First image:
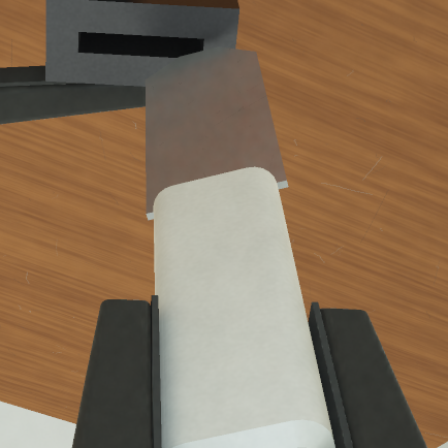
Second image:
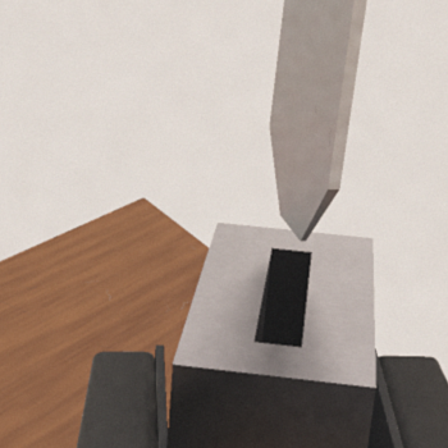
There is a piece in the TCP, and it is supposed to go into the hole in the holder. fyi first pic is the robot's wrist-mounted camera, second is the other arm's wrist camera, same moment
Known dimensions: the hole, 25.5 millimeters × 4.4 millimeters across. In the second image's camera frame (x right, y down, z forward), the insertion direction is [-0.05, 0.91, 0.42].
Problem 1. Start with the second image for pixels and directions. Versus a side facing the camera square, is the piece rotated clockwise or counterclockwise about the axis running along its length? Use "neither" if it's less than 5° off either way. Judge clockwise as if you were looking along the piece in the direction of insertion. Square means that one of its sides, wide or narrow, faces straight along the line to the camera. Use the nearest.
Counterclockwise

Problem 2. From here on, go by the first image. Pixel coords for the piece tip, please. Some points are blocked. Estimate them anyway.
(199, 53)

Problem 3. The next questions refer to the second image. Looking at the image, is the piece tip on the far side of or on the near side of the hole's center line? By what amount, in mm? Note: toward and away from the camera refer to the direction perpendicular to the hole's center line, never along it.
Far side, 11.8 mm

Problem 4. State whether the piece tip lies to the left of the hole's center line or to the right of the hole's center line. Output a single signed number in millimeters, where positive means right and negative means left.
0.0

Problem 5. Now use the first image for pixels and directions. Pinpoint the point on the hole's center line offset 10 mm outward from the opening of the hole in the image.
(141, 63)

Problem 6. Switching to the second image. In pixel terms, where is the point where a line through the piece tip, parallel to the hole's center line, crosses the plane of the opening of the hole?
(289, 252)

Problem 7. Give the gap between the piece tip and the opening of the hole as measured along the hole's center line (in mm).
2.8 mm

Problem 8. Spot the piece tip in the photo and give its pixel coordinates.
(292, 228)

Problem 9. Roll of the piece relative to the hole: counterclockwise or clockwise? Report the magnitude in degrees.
Counterclockwise, 18°

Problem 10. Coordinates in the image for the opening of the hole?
(285, 293)

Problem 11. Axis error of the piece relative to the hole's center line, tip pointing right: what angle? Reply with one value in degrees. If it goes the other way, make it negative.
-1

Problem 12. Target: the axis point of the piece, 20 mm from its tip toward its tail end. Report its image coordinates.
(317, 39)

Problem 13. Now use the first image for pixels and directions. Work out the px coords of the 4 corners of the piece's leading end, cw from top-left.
(179, 56), (218, 46), (219, 49), (180, 59)

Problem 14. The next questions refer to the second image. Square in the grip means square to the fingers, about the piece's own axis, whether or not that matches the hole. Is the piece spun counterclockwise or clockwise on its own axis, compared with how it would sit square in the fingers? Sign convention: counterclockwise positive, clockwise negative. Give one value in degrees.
+18

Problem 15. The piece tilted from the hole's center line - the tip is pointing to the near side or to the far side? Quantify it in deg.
0°

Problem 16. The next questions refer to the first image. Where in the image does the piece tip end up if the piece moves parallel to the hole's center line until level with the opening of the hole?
(198, 48)

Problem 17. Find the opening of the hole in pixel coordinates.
(141, 45)

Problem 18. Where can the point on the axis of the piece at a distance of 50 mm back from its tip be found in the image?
(213, 169)

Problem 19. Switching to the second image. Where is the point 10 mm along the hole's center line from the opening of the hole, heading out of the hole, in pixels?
(295, 197)

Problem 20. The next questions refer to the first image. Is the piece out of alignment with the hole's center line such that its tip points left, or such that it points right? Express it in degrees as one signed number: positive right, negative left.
0

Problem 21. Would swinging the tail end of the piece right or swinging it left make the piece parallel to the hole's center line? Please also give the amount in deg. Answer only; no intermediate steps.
0°

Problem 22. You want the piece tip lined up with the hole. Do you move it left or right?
Left

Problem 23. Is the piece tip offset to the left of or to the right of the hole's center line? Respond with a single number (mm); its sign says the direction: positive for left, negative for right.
-11.7
